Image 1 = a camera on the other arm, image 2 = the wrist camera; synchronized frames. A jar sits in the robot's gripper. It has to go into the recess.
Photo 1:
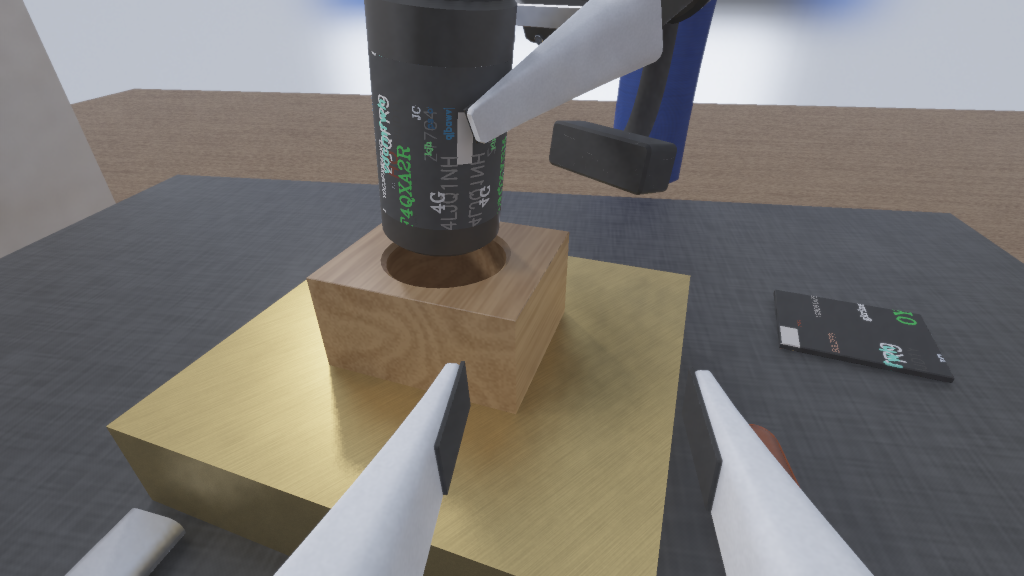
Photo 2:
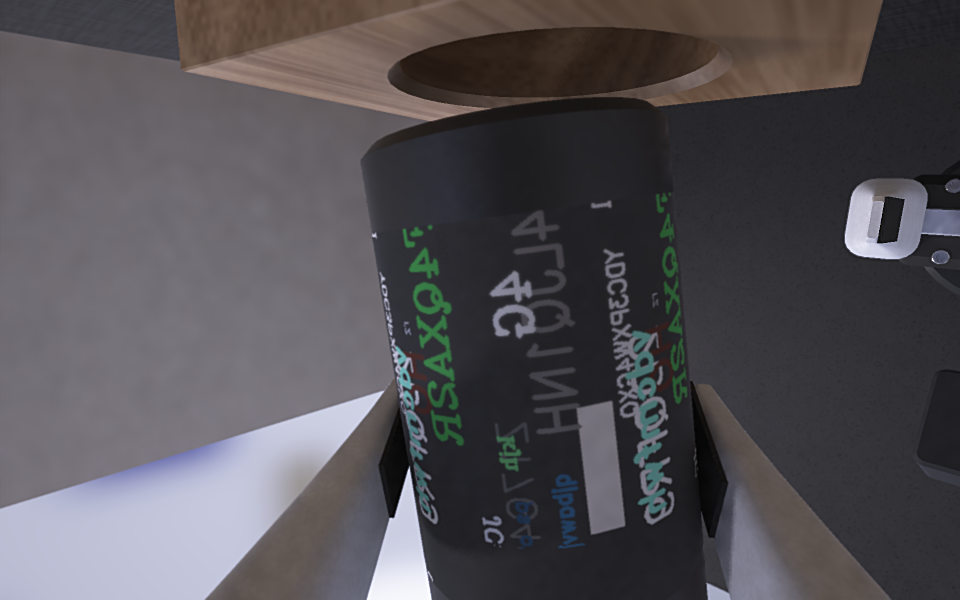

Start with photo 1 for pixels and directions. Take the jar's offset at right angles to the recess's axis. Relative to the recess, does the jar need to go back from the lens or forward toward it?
Forward toward the lens, 8 mm.
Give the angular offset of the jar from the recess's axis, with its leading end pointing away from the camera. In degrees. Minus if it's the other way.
6
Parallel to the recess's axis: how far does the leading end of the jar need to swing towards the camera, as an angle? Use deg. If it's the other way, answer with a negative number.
6
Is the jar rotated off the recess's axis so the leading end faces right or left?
left
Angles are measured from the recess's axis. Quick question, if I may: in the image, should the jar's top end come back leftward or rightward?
It should come back 4° leftward.
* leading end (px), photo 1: (441, 227)
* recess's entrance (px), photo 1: (446, 253)
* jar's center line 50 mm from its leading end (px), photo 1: (441, 107)
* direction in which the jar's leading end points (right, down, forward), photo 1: [-0.09, 0.80, 0.60]
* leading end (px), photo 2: (508, 132)
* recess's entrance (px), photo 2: (552, 80)
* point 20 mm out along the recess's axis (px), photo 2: (551, 203)
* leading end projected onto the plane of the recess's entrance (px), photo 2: (508, 76)
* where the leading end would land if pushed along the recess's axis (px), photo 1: (443, 245)
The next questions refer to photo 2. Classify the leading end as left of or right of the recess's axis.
left
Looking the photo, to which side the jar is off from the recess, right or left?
Left
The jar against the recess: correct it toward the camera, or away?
away
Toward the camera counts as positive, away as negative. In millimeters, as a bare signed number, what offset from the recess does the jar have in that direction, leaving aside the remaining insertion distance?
4
